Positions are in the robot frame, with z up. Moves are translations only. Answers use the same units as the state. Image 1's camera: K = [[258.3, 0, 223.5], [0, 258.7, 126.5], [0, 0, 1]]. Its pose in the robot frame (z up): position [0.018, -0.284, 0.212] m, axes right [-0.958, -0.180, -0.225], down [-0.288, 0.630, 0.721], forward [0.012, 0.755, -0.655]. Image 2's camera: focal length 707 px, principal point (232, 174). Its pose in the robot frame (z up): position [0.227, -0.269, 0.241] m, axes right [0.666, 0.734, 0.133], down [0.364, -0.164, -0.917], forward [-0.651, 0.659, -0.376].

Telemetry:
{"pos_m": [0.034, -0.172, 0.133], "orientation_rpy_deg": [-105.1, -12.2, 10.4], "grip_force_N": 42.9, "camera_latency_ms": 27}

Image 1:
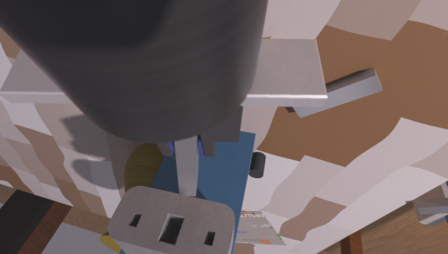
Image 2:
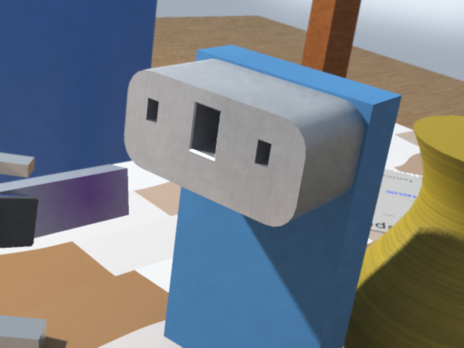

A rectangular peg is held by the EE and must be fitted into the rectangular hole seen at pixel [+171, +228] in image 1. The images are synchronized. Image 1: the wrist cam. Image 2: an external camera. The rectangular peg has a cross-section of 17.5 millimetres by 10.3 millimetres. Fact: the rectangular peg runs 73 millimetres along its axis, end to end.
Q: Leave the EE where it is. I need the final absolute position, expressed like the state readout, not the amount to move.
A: [0.034, -0.172, 0.133]
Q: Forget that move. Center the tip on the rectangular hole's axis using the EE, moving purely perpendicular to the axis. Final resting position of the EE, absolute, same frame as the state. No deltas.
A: [0.044, -0.170, 0.153]
